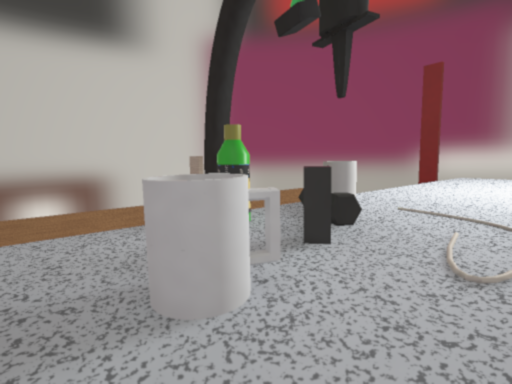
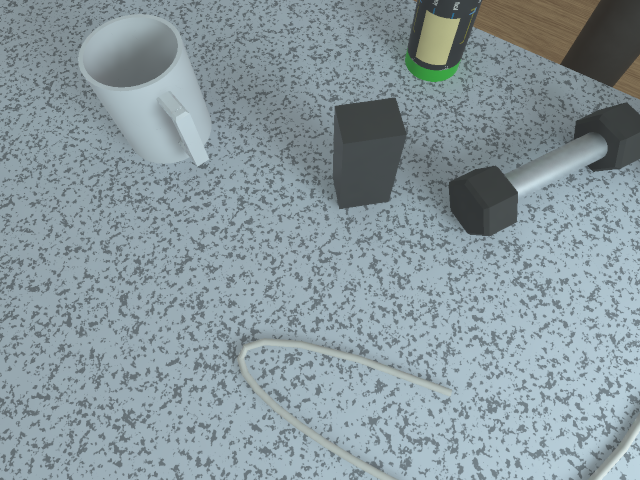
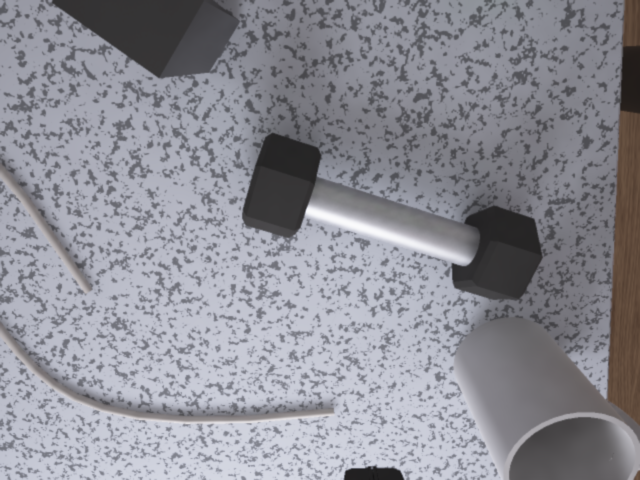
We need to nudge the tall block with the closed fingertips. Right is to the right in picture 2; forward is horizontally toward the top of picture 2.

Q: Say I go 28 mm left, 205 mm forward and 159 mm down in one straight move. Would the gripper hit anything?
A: Yes.
